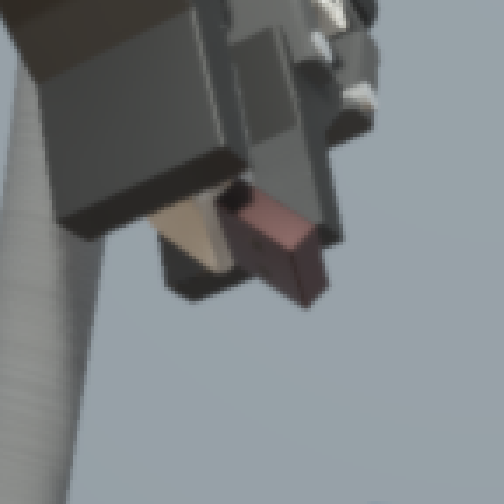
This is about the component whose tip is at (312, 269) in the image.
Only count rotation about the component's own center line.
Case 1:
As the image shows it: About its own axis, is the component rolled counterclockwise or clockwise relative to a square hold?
Clockwise

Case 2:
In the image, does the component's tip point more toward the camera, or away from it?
Toward
